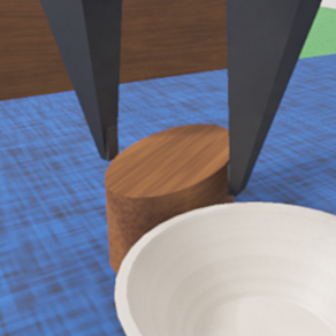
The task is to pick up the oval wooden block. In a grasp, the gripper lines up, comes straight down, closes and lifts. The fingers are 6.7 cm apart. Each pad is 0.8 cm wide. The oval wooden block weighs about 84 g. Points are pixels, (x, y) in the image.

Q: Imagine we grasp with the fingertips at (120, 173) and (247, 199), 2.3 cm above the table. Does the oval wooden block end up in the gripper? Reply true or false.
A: true
